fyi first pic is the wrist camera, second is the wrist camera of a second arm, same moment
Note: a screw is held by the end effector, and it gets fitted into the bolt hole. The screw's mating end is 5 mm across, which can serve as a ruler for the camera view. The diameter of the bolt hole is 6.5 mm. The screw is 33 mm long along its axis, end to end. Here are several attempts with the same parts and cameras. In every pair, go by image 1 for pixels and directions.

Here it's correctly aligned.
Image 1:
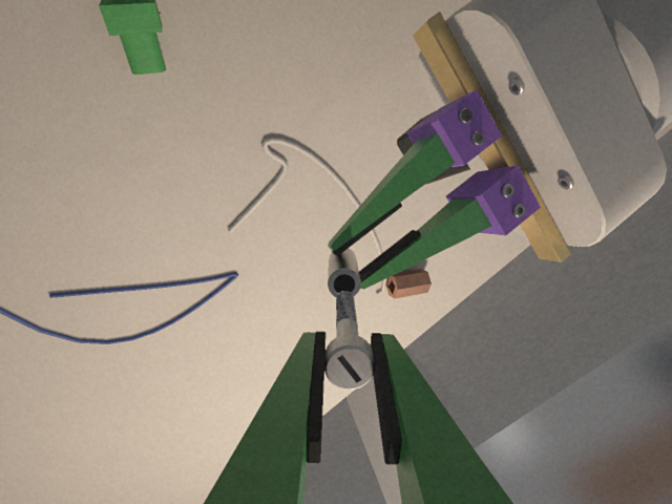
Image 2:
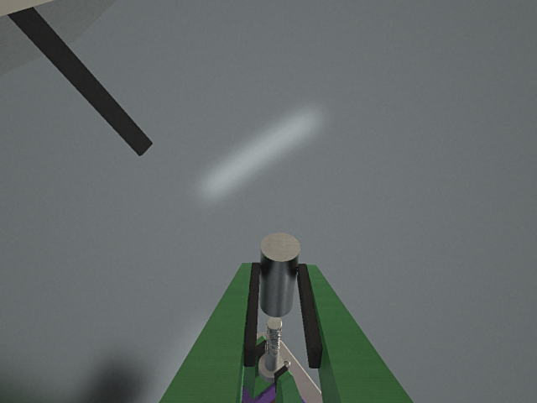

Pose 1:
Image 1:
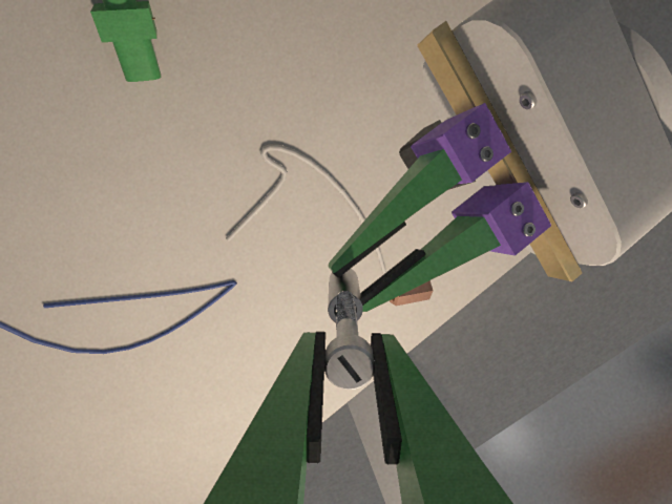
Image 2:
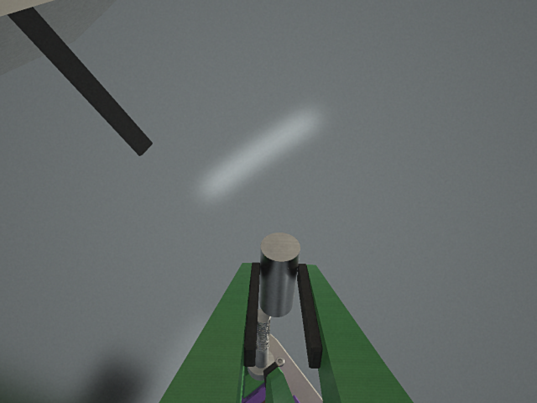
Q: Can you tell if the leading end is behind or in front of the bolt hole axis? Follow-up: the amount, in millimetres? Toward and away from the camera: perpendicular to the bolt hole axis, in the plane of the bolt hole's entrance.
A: In front, 4.7 mm

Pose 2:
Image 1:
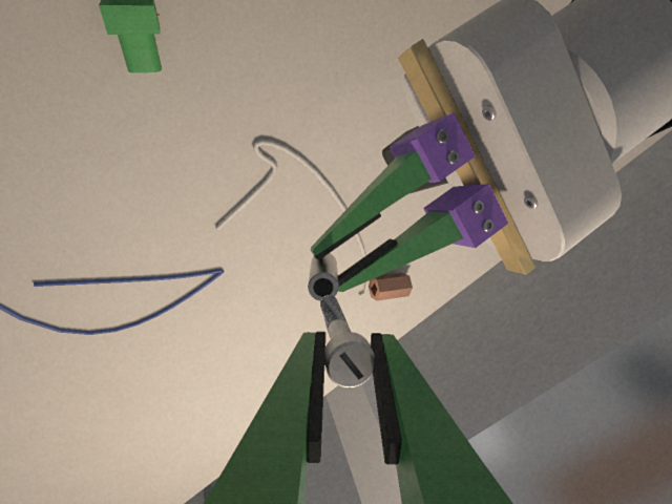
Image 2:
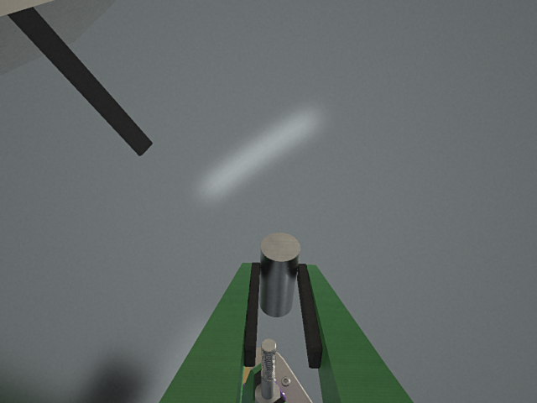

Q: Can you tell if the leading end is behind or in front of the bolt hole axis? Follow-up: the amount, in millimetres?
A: In front, 2.9 mm

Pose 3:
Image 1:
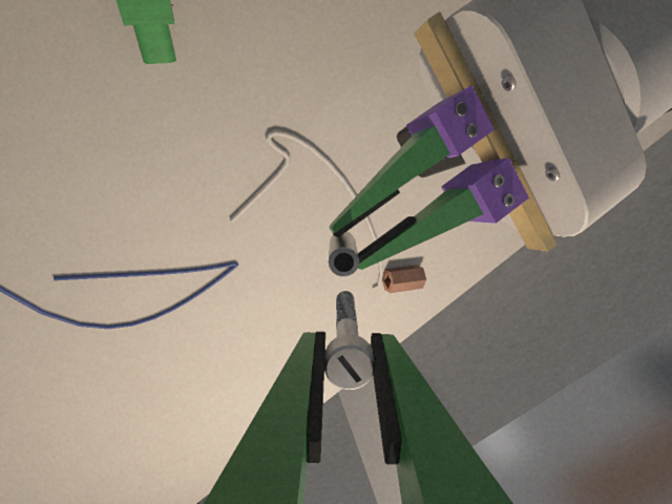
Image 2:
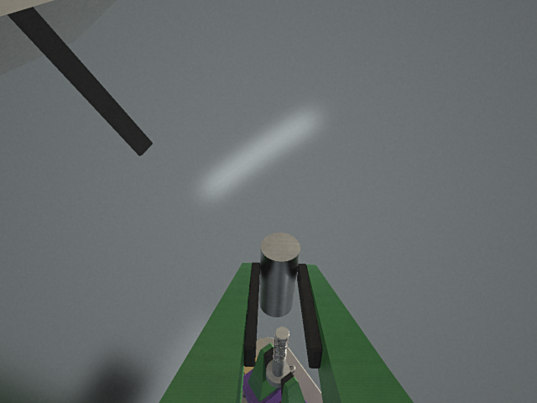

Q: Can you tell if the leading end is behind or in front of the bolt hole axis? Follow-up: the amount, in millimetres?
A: Behind, 3.7 mm

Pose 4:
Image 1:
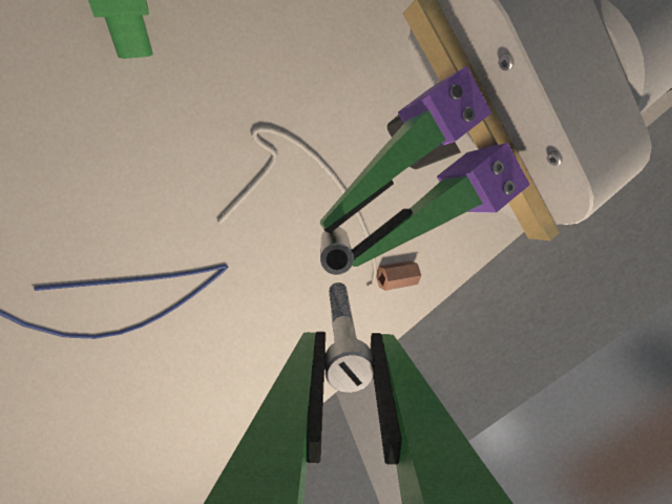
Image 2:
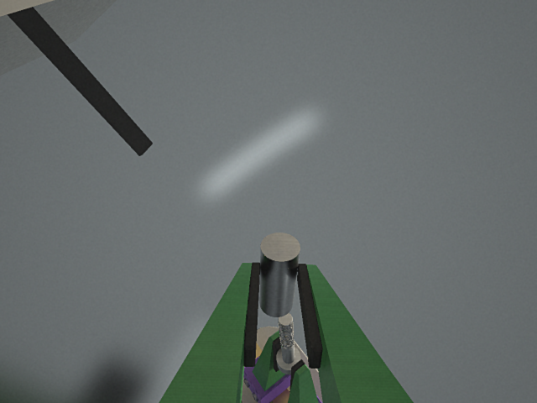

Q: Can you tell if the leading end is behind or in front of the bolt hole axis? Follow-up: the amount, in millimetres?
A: Behind, 4.5 mm
